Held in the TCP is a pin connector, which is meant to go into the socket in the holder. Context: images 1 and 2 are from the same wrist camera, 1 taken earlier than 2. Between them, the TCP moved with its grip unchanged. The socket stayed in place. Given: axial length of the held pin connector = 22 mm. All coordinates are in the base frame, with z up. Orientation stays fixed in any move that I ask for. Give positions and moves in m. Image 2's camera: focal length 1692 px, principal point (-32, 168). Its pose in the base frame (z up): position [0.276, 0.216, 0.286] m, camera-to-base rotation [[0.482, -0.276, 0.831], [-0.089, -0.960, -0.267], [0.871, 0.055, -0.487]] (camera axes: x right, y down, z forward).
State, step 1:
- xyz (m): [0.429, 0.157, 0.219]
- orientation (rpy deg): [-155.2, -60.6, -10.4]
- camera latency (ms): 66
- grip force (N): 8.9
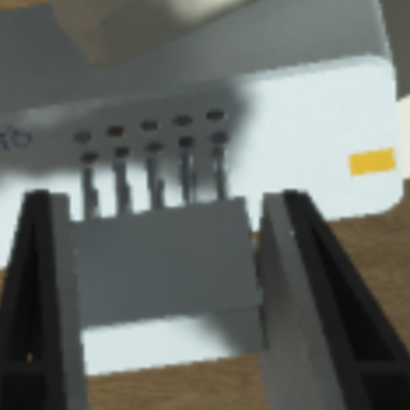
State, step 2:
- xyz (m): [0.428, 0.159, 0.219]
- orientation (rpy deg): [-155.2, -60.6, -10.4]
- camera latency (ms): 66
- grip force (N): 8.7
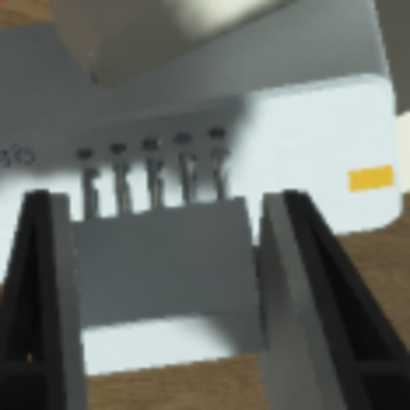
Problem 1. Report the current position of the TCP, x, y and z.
[0.428, 0.159, 0.219]

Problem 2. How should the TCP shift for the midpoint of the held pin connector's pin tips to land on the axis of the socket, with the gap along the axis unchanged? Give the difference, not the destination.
[0.000, 0.000, 0.000]

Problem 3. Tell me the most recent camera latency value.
66 ms
